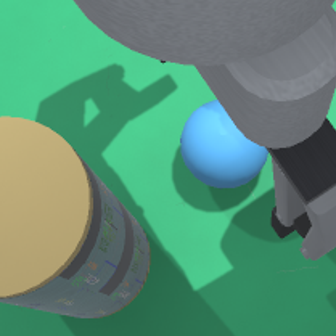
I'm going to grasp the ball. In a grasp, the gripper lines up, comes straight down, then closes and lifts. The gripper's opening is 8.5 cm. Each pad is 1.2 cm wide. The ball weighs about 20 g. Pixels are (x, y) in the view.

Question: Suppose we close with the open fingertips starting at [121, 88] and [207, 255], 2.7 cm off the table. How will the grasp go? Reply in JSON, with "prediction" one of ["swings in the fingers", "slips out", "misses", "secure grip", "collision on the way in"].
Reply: {"prediction": "misses"}
